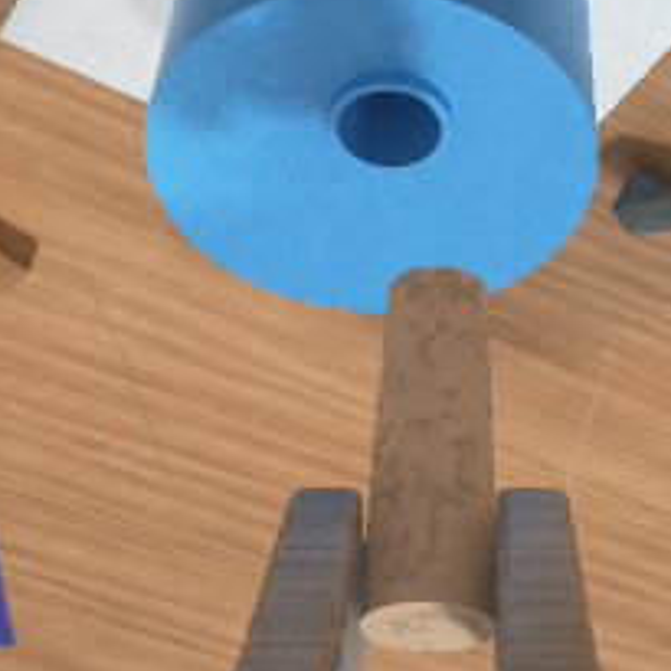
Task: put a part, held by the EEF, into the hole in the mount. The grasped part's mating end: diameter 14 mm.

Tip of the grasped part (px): [437, 292]
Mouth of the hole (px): [389, 130]
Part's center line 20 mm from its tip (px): [433, 441]
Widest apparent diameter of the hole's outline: 105 px
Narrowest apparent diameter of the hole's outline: 76 px
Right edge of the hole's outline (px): [442, 132]
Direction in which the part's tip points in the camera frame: [0.01, -0.77, 0.64]
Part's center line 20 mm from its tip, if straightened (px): [432, 426]
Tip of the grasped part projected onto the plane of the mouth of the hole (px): [444, 131]

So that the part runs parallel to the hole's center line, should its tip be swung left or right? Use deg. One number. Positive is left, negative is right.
-1

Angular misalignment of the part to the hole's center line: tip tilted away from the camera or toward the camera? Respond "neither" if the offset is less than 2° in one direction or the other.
Toward
